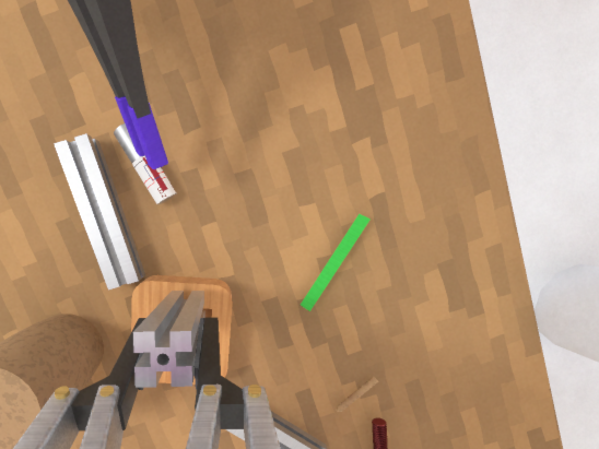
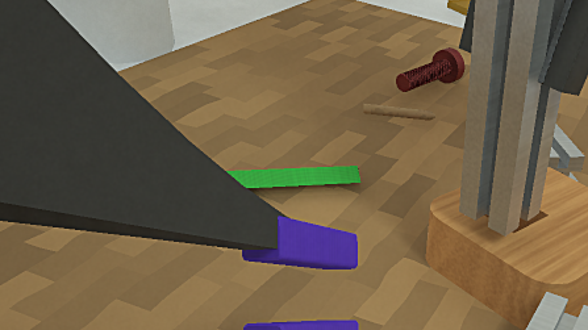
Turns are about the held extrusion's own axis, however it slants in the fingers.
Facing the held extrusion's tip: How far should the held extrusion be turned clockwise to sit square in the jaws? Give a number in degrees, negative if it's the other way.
0
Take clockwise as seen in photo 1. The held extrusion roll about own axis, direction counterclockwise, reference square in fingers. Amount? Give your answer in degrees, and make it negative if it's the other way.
0
